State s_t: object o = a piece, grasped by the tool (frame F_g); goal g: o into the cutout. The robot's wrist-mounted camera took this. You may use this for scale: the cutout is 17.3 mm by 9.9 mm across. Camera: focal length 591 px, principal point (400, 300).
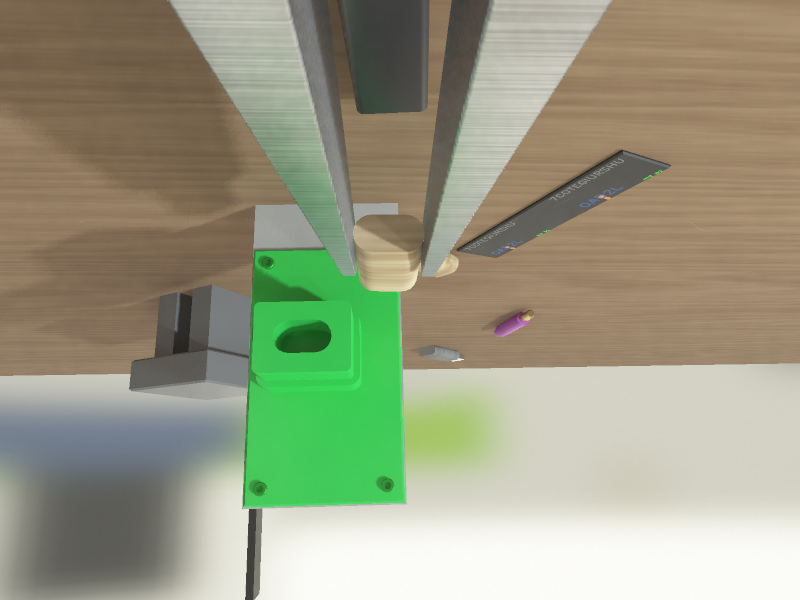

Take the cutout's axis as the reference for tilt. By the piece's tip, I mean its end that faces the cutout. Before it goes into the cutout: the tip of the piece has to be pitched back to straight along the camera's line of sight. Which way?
Toward the lens
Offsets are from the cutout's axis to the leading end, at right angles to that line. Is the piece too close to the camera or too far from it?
Too far
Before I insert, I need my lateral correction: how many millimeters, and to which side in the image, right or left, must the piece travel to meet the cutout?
28 mm, left
